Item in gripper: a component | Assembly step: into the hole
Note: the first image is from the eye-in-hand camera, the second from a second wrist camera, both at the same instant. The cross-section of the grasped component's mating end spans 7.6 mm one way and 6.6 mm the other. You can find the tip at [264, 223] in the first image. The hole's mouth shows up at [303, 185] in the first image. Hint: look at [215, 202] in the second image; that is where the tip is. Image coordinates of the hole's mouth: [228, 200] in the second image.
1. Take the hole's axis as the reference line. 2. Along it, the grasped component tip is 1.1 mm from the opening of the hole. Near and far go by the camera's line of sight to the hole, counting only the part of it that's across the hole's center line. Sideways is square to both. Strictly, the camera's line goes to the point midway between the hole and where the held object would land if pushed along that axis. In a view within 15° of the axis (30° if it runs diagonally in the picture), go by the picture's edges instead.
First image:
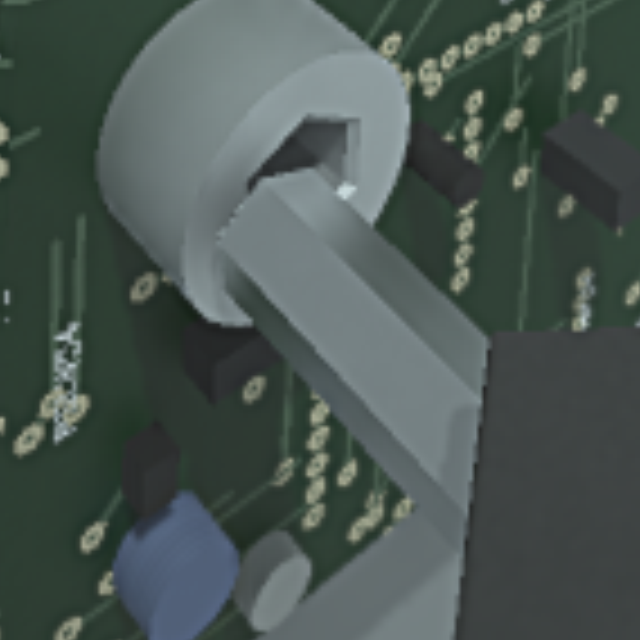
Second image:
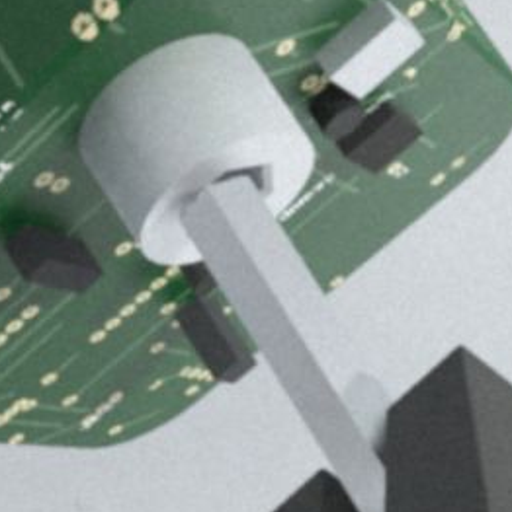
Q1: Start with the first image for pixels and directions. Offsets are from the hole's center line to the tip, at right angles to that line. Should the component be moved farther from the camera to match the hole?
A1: Yes

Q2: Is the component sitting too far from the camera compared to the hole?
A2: No

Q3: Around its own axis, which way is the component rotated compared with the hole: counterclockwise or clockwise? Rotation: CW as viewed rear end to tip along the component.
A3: counterclockwise

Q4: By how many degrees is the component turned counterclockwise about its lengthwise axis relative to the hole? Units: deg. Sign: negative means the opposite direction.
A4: +11
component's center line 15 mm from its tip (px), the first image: [424, 389]
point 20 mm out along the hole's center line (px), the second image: [356, 394]
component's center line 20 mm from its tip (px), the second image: [343, 405]
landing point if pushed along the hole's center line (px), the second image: [208, 191]
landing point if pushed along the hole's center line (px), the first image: [254, 213]
